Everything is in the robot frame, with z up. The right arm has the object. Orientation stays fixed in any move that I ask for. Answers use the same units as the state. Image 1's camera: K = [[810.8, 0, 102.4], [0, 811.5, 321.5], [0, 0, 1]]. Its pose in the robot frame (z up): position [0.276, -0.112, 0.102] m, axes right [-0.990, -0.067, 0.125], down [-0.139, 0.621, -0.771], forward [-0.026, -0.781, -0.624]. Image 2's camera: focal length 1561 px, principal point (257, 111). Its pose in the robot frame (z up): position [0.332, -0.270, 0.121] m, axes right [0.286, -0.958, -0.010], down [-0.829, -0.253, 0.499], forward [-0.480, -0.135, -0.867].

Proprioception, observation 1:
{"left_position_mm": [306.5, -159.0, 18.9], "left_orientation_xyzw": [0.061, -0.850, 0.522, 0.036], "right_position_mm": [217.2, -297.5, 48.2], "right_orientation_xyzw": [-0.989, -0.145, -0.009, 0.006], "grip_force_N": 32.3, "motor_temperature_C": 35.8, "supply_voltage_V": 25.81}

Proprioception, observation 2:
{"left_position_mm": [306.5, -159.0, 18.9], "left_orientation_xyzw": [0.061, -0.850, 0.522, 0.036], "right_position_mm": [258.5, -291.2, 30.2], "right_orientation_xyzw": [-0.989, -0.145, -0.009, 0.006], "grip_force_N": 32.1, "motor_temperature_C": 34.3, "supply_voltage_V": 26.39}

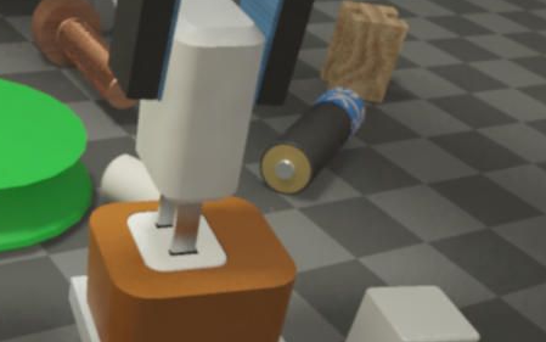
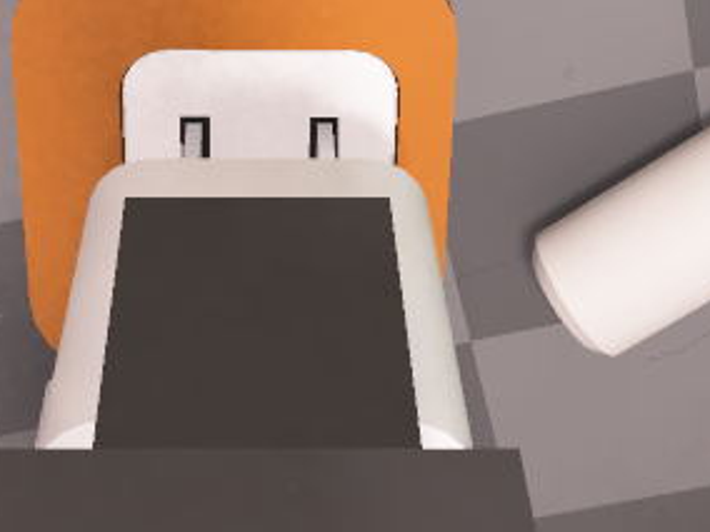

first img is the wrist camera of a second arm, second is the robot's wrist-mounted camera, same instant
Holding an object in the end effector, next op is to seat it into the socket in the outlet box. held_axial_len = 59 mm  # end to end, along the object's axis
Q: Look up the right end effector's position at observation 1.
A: [217.2, -297.5, 48.2]
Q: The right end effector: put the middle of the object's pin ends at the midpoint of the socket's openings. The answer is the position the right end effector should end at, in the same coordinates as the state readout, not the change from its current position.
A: [258.2, -291.3, 30.0]
